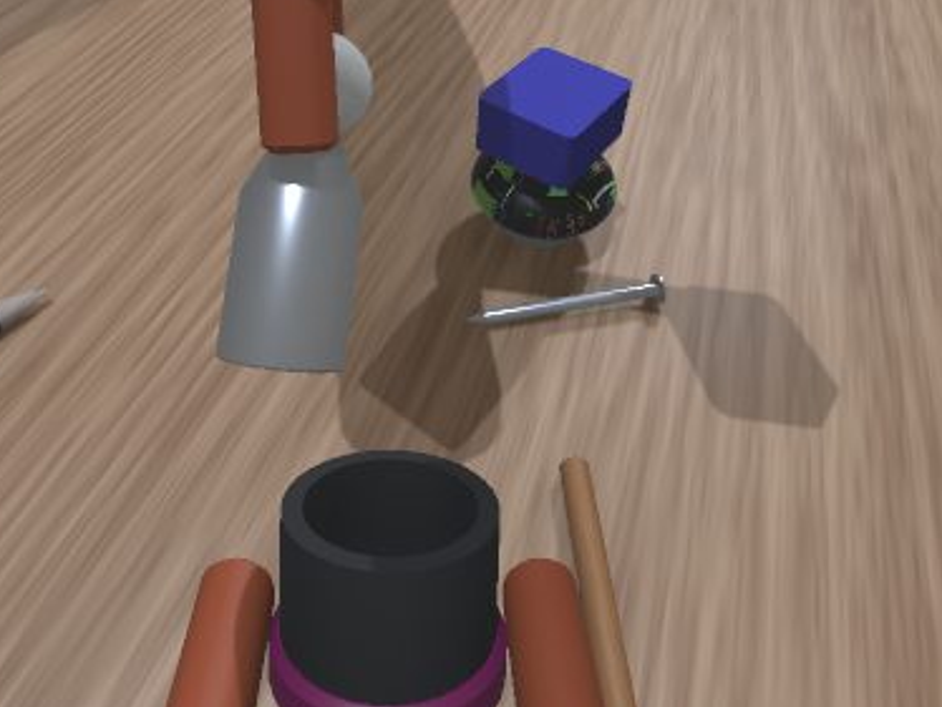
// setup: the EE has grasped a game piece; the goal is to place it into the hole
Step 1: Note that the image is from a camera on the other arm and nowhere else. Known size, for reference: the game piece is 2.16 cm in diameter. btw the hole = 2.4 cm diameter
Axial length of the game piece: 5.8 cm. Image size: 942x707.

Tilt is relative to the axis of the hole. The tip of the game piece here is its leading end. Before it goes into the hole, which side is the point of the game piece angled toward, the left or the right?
It's angled toward the left.
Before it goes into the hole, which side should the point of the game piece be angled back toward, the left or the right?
It should be angled back toward the right.
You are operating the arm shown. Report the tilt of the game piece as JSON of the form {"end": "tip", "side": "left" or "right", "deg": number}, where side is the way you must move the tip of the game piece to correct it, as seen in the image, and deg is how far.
{"end": "tip", "side": "right", "deg": 7}
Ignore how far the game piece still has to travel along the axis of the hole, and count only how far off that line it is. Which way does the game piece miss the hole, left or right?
left
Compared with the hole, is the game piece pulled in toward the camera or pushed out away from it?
Pushed out
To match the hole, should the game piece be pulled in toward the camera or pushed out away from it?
Pulled in
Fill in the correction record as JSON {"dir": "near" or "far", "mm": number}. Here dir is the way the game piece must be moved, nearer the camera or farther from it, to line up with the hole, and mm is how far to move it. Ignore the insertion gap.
{"dir": "near", "mm": 27.8}
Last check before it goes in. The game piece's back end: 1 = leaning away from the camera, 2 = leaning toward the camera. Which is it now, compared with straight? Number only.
1
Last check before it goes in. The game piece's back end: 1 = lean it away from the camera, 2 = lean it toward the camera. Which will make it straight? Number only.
2
